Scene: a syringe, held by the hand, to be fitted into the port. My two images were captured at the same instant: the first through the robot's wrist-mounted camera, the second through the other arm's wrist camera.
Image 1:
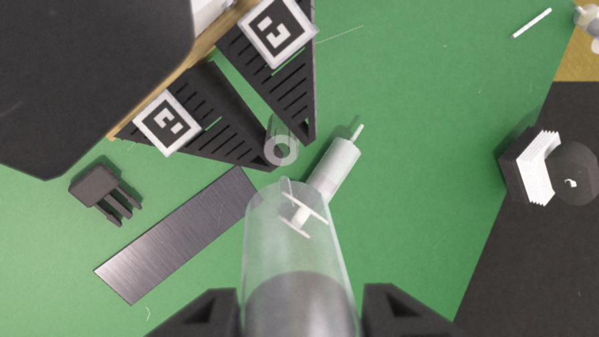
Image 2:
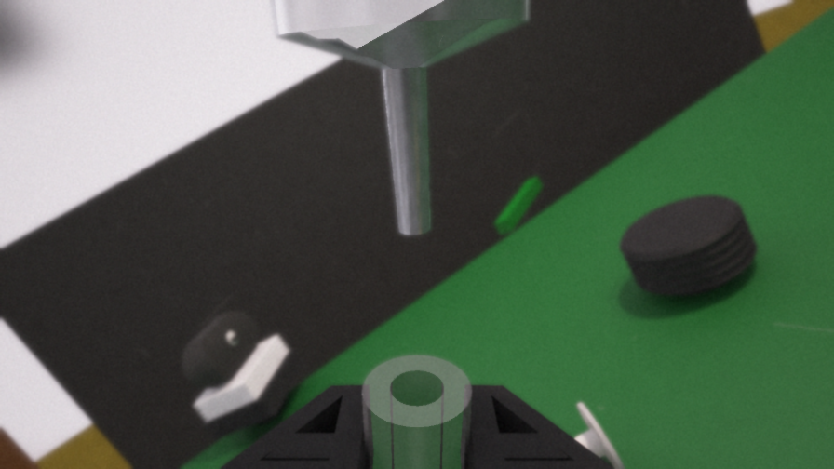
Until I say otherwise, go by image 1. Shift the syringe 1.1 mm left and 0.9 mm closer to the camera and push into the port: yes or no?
No. Swing the syringe's tail end 4° left, pivoting on its tip. Then make that move, and push it straight in.
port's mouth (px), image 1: (281, 150)
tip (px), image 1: (283, 180)
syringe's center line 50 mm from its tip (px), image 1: (299, 326)
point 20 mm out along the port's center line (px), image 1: (279, 181)
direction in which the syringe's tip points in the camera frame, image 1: [-0.09, -0.48, 0.87]
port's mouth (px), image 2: (416, 387)
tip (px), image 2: (414, 229)
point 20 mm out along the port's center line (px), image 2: (416, 212)
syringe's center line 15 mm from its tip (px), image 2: (404, 67)
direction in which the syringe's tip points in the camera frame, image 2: [0.06, 0.94, 0.34]
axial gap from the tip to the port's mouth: 17.7 mm
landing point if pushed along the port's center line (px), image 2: (415, 378)
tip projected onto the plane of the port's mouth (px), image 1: (284, 153)
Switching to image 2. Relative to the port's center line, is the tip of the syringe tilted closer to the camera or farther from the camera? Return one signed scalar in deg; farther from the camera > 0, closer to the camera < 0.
-2
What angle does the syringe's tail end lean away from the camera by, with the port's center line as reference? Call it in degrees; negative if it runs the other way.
2
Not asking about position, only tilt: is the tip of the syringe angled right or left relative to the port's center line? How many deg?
right, 3°
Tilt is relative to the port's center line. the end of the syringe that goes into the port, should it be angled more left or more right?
left
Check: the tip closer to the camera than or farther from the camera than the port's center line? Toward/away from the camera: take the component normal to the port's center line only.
farther
